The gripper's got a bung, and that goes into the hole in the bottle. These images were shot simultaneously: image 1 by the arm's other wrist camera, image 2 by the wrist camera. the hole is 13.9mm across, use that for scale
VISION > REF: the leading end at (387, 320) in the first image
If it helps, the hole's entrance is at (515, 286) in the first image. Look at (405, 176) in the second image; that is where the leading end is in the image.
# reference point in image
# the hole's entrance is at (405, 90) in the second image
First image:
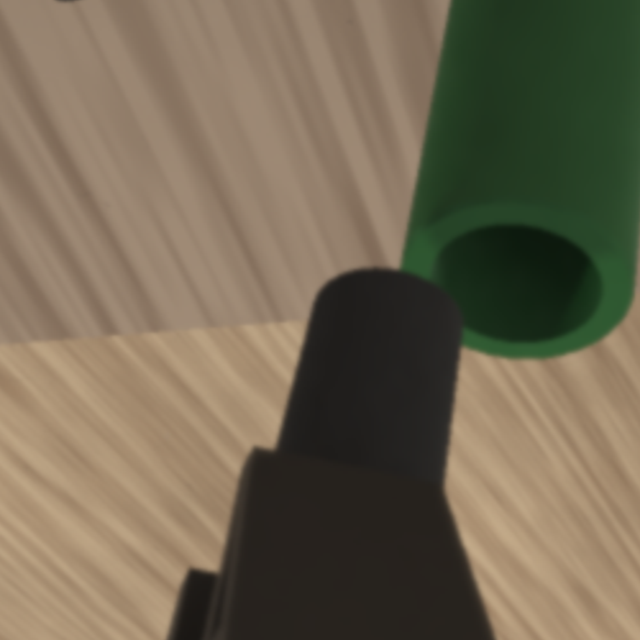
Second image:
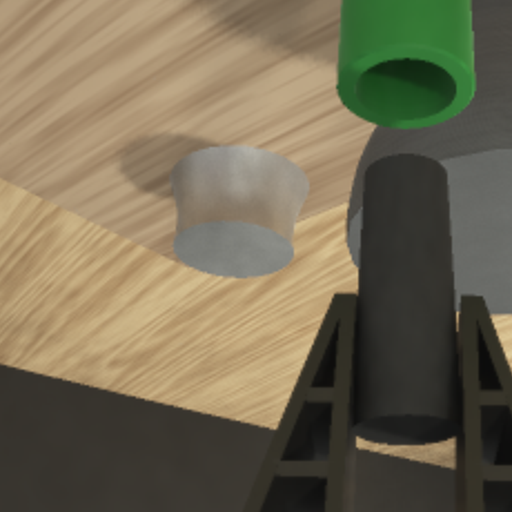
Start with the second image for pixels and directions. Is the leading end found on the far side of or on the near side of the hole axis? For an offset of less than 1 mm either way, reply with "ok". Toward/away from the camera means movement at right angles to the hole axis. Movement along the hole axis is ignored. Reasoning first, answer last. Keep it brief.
The second image: leading end at (405, 176), hole at (405, 90)
The first image: leading end at (387, 320), hole at (515, 286)
Let g be the gap along the axis, d the offset away from the second image's camera, and s the offset to the right in the second image
s ≈ 0.0 mm
In the second image it looks 12.3 mm out along the axis: 0.79 g + 0.62 d = 12.3
In the first image it looks -9.4 mm across the axis (right is positive): -0.95 d - 0.31 s = -9.4
Solving: g = 7.8 mm, d = 9.9 mm
Answer: far side

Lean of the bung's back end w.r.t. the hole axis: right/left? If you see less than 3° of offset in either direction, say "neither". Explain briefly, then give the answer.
Leading end at (405, 176)
30 mm back along its center line: (406, 376)
If it were straight, that would be at (406, 376)
The difference has a component of 0.0 px right
At about 7.82 px/mm, that's 0.0 / 7.82 = 0.0 mm
Its back end leans asin(0.0 / 30) = 0° that way
Answer: neither

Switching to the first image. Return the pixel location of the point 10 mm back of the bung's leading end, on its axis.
(368, 423)

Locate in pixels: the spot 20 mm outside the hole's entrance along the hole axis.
(486, 487)

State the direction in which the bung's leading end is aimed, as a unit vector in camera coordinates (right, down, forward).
[0.15, -0.85, 0.50]

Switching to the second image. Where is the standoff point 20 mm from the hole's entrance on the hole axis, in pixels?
(406, 215)

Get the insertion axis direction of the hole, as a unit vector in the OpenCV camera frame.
[-0.02, -0.94, 0.34]

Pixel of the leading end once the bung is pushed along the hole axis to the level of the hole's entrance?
(405, 131)

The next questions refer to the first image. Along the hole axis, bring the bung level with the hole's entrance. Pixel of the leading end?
(402, 244)
